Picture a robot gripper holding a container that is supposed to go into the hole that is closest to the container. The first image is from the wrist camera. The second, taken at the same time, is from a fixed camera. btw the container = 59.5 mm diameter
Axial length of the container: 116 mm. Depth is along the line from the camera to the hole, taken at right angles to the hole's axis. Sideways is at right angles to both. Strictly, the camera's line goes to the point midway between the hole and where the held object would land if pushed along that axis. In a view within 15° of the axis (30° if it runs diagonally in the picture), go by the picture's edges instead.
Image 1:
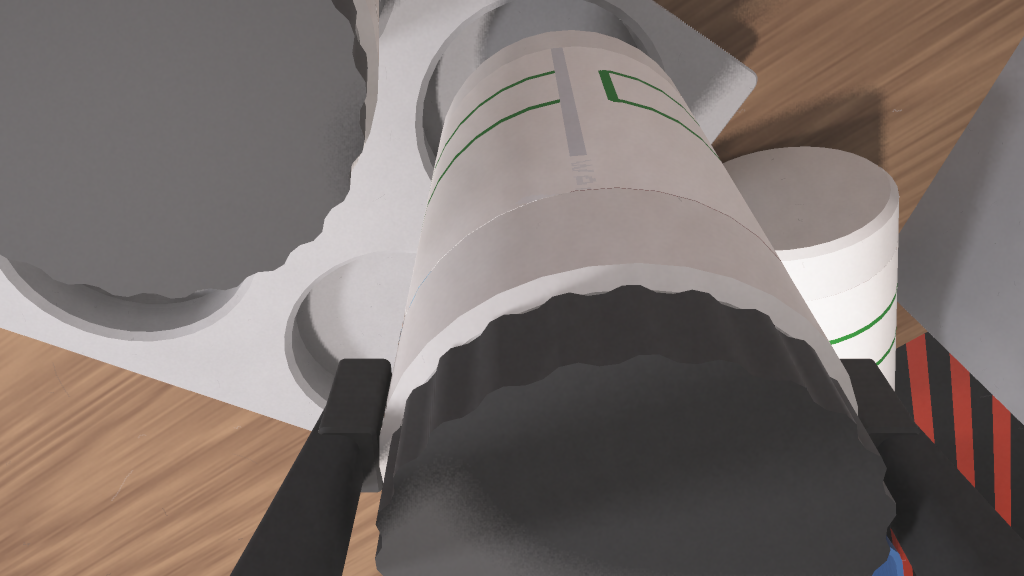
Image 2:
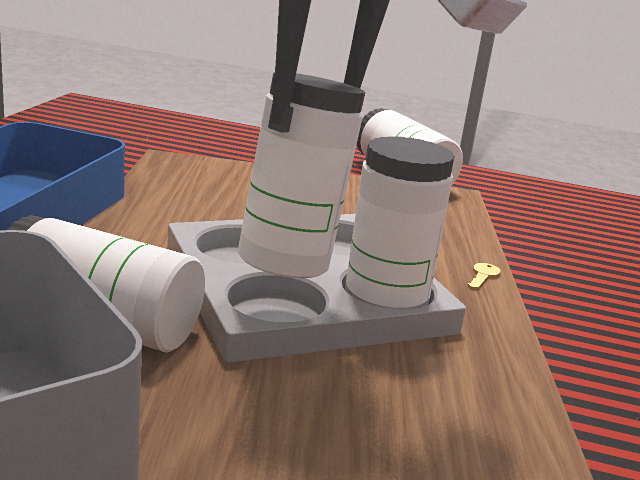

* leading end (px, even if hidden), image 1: (564, 155)
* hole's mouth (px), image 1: (544, 124)
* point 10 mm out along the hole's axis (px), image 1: (551, 138)
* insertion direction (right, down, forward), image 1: [-0.14, -0.54, 0.83]
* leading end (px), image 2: (283, 261)
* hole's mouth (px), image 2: (277, 295)
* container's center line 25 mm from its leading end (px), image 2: (290, 224)
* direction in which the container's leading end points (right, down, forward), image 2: [-0.20, 0.93, 0.29]
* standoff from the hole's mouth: 25.8 mm
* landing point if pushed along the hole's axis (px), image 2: (279, 296)
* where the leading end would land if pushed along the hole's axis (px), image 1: (545, 117)
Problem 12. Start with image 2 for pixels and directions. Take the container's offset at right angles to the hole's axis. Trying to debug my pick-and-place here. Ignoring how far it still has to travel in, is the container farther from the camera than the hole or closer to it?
Closer
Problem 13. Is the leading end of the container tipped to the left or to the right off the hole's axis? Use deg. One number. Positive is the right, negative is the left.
-5
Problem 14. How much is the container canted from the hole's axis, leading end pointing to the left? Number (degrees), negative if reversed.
5
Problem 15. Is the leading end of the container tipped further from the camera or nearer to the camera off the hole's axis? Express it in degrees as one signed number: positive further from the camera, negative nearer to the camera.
-6
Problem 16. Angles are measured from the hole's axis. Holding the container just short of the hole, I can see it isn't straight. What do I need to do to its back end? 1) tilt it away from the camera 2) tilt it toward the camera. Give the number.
2
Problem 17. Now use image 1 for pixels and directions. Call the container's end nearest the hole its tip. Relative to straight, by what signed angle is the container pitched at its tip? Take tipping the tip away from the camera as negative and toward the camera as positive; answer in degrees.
-4°
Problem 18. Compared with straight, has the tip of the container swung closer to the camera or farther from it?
farther
